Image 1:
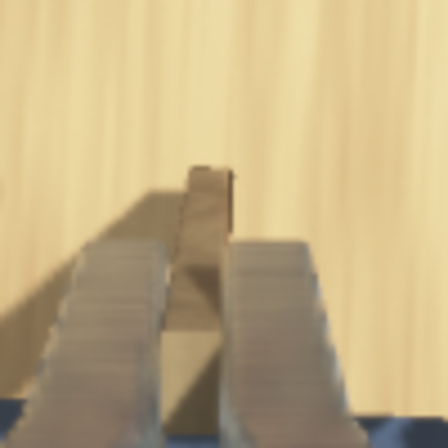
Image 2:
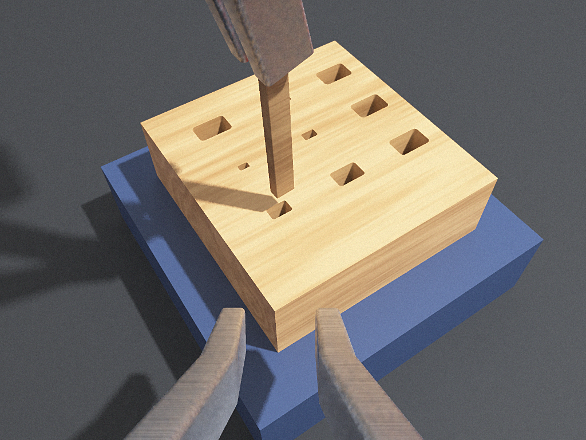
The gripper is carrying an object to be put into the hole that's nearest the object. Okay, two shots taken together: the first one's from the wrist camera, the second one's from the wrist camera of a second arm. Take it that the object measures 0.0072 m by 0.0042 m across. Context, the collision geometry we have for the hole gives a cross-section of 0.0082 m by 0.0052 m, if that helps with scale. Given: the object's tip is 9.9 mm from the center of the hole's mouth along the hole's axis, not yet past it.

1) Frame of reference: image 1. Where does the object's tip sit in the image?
[208, 202]
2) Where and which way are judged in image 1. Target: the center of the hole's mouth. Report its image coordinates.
[209, 204]
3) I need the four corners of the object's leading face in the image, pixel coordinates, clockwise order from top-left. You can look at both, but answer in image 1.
[188, 167], [228, 167], [228, 236], [188, 236]
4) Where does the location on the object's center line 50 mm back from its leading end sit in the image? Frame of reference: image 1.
[197, 311]
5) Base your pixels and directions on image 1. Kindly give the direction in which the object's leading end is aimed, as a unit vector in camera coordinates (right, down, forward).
[0.00, -0.03, 1.00]
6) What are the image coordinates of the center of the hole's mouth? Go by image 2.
[279, 209]
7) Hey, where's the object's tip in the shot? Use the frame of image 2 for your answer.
[282, 189]
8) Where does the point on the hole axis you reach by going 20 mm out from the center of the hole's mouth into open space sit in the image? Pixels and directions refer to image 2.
[277, 171]
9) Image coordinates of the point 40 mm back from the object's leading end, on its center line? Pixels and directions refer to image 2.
[275, 99]
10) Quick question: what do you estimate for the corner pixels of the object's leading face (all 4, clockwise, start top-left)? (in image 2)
[270, 190], [287, 180], [294, 188], [277, 198]
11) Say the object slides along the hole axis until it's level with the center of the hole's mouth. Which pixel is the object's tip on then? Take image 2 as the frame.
[283, 207]
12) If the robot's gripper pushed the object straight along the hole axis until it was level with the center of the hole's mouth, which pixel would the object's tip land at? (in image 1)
[210, 189]
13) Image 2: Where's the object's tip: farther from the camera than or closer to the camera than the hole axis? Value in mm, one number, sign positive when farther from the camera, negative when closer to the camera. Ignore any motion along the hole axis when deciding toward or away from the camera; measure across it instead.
0.7
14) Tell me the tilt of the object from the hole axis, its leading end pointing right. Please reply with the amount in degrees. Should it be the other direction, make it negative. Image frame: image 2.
1
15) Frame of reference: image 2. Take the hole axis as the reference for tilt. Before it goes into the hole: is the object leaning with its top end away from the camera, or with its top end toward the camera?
toward
